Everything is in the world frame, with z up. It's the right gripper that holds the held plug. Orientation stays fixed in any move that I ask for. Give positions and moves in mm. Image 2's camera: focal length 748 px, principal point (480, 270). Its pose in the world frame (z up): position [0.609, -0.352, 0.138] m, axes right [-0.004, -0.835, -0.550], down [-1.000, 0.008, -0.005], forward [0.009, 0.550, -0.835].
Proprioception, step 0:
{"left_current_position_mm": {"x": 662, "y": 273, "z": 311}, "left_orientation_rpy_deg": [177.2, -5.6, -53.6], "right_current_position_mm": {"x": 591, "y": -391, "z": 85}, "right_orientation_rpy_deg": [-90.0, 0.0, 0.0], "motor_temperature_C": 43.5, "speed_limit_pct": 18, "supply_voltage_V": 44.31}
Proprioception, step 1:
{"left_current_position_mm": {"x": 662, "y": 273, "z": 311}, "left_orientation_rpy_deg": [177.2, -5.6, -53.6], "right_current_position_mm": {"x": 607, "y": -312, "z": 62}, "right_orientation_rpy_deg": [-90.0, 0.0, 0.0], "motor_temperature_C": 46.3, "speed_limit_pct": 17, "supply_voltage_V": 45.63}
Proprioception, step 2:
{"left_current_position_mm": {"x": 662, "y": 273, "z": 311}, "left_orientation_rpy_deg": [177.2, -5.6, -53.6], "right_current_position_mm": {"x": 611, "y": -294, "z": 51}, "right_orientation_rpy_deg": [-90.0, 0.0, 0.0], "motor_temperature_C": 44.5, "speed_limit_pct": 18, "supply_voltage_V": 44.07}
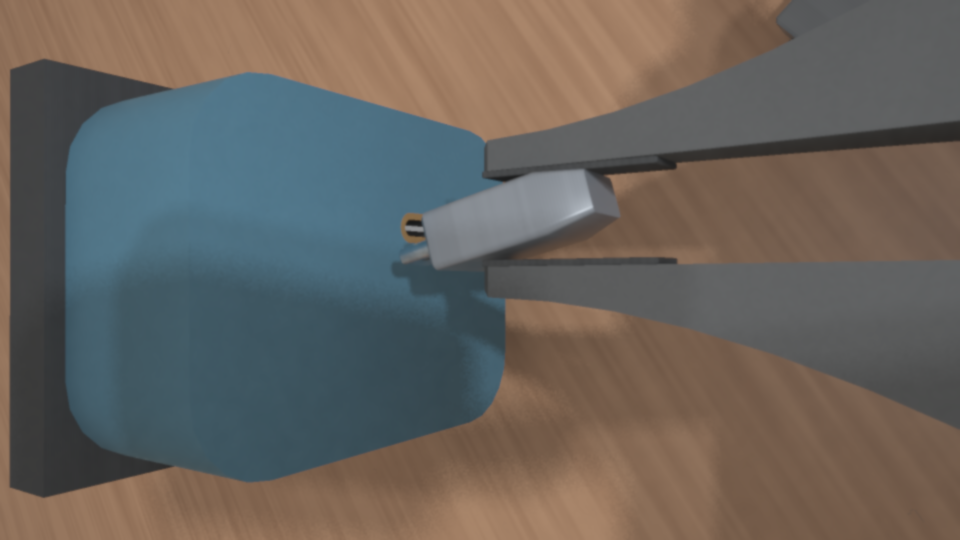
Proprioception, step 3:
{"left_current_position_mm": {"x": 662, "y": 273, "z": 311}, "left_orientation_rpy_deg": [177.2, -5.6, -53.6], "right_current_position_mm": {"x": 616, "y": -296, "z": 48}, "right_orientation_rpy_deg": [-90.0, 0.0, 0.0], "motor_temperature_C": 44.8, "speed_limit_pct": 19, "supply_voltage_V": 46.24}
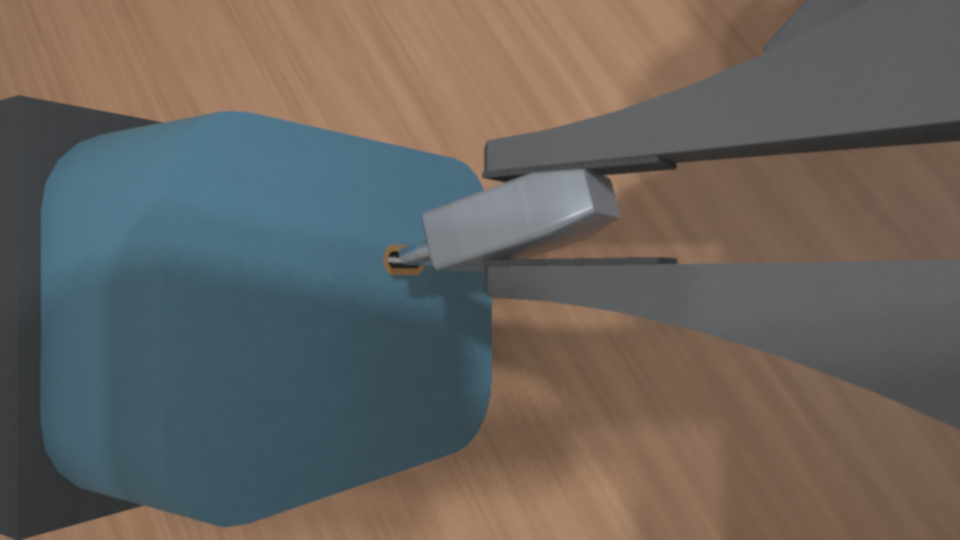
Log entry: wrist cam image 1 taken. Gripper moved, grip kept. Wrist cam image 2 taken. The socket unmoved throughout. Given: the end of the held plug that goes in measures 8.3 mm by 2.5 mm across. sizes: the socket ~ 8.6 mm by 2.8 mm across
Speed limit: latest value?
19%
